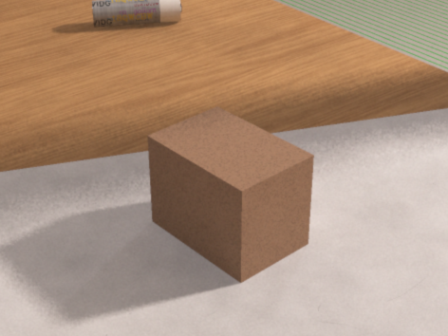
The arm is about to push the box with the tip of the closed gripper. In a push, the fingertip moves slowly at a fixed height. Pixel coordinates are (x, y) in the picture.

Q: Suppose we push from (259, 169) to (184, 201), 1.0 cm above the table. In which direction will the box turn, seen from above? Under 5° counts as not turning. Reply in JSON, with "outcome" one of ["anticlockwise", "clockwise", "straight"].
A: {"outcome": "anticlockwise"}
